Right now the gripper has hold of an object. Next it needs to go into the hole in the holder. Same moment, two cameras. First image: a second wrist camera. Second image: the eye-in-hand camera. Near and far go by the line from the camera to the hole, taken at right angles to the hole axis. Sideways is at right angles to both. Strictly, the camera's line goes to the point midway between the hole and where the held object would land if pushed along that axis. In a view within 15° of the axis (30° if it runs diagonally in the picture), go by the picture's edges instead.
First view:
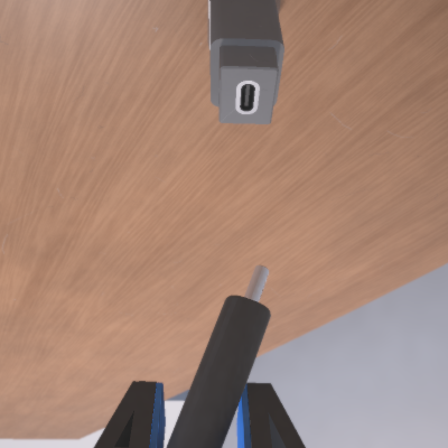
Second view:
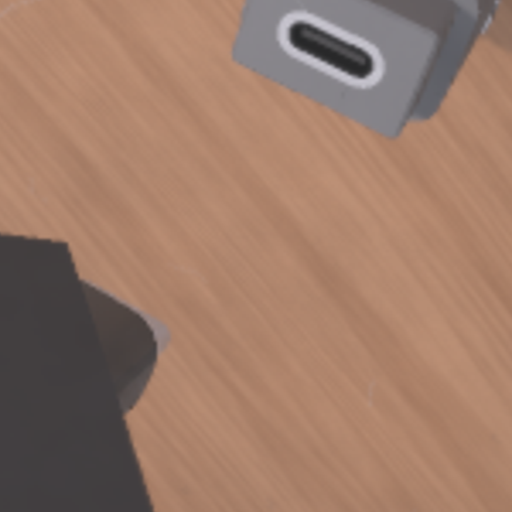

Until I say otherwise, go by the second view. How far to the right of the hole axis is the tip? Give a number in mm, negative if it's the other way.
-0.3
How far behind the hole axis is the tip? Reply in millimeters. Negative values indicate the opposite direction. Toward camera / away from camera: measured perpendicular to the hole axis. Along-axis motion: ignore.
0.8
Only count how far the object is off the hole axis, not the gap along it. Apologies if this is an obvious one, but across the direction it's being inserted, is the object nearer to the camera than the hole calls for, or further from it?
further
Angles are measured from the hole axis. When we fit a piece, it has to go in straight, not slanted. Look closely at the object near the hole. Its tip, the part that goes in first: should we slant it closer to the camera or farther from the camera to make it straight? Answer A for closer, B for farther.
A
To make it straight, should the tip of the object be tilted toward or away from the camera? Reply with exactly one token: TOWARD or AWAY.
TOWARD
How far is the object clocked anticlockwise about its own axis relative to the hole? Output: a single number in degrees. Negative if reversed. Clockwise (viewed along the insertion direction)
-1
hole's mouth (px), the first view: (247, 97)
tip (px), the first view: (260, 274)
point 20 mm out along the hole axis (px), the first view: (251, 165)
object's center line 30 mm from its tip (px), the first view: (199, 434)
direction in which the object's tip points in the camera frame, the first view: [0.37, -0.90, 0.24]
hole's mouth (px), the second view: (330, 49)
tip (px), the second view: (119, 315)
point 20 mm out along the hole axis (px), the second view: (254, 149)
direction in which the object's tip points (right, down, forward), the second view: [0.48, -0.19, 0.86]
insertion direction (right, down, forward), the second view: [0.55, -0.49, 0.68]
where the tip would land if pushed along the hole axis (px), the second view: (323, 53)
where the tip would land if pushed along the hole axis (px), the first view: (250, 99)
